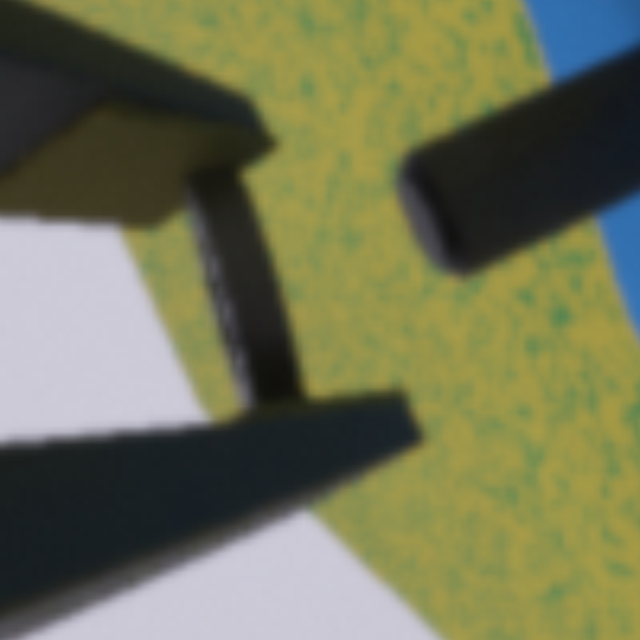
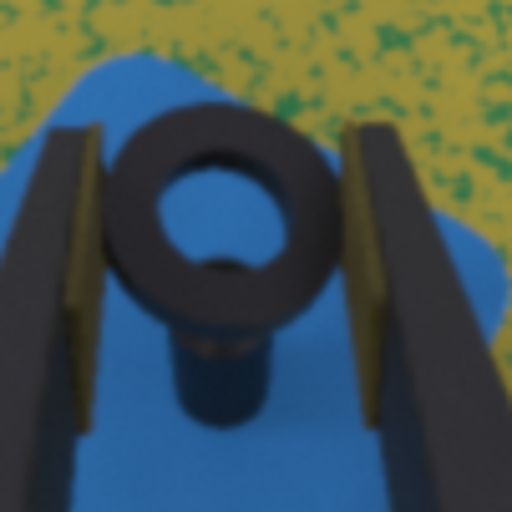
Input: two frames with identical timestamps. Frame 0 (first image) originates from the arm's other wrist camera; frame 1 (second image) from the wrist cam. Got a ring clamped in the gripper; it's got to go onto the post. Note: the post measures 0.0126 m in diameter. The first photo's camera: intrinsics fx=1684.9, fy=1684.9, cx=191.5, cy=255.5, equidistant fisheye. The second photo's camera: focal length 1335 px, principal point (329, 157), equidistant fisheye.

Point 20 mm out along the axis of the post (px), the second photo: (219, 221)
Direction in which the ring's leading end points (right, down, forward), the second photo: [-0.23, 0.48, 0.85]
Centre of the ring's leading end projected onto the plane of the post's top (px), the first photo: (416, 229)
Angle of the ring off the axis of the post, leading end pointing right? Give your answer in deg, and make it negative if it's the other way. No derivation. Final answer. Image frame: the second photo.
-10
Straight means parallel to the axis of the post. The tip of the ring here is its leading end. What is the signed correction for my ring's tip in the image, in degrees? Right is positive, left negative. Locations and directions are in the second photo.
10°
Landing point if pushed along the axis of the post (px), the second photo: (220, 285)
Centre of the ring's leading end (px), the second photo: (219, 229)
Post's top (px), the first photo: (419, 223)
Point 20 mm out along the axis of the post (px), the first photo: (212, 319)
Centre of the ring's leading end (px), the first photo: (270, 297)
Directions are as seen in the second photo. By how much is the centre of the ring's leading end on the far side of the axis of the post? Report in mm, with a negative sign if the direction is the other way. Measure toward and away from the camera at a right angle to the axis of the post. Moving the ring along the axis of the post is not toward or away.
1.9
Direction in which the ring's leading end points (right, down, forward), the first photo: [0.96, -0.26, 0.05]
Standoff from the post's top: 14.4 mm
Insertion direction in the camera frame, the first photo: [0.90, -0.42, 0.09]
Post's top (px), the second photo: (220, 301)
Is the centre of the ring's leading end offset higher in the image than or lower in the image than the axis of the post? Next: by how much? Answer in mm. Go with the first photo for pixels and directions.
Lower, 0.4 mm
